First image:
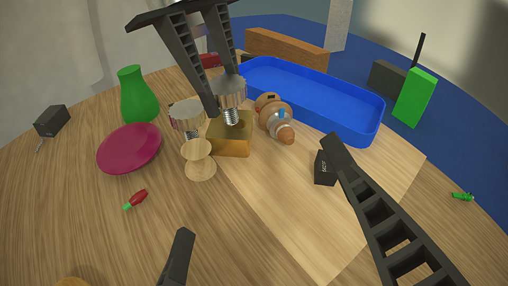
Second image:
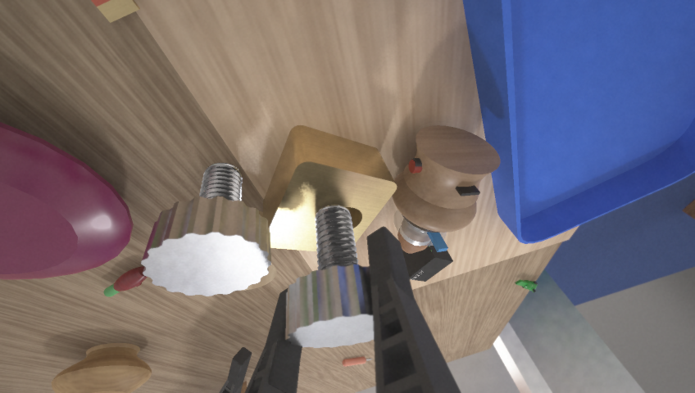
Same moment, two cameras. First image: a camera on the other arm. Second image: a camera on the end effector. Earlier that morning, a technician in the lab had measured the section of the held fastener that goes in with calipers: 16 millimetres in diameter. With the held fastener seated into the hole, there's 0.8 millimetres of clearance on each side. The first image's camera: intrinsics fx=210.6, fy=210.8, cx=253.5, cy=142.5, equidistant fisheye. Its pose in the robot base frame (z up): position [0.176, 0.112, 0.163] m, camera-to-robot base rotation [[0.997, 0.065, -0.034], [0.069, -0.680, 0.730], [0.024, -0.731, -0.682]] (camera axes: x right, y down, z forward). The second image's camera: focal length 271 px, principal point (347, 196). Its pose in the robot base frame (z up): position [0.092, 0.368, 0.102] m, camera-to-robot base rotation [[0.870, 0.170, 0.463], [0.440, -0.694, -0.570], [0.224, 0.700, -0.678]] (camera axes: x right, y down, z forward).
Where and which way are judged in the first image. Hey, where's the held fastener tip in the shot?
(231, 120)
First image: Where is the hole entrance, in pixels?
(238, 123)
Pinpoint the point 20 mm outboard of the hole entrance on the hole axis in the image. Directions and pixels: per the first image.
(237, 108)
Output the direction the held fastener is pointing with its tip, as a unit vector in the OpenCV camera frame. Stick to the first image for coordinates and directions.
[0.04, 0.65, 0.76]
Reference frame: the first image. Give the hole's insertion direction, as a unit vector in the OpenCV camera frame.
[-0.02, 0.73, 0.68]
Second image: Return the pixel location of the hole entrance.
(343, 220)
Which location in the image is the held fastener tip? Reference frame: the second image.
(332, 215)
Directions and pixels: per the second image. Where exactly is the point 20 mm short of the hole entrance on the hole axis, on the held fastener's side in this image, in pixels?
(354, 257)
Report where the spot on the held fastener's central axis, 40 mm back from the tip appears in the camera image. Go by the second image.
(343, 308)
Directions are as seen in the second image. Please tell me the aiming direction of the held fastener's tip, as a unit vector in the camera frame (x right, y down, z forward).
[-0.12, -0.76, 0.63]
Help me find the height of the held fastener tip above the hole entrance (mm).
1.1 mm
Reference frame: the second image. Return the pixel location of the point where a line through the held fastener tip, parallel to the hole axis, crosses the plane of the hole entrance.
(332, 213)
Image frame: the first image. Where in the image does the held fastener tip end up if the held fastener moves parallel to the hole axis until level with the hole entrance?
(231, 121)
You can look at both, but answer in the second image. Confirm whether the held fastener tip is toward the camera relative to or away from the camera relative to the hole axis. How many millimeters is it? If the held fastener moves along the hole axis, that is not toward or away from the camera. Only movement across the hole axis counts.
Toward, 7.0 mm
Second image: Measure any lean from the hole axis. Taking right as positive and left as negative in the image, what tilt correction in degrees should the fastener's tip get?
-6°
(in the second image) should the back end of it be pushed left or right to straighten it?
right
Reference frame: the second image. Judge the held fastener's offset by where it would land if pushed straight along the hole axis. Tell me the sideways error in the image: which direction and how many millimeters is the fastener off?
Left, 4.3 mm
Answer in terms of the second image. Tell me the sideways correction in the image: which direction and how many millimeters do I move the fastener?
Right, 4.3 mm
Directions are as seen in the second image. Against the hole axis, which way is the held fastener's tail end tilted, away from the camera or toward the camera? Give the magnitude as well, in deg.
Away, 4°
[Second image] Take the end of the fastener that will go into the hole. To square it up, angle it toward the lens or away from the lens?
Away from the lens
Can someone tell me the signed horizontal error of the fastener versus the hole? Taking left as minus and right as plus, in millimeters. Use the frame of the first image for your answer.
-6.9 mm
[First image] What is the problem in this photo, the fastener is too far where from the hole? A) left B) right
A
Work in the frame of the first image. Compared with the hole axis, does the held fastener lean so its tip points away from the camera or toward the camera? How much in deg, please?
Away, 6°
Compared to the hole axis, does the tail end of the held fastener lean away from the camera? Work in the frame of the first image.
No
